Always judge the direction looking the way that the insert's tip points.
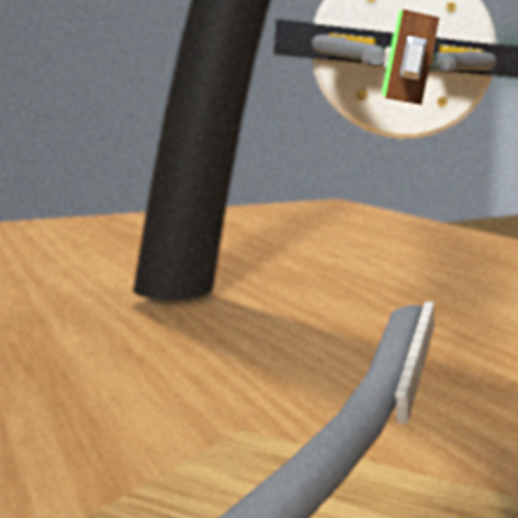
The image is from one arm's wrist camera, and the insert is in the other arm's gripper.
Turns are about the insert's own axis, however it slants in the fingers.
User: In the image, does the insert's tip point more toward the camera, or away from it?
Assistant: toward
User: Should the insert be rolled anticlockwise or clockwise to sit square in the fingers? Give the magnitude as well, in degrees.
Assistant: clockwise, 6°
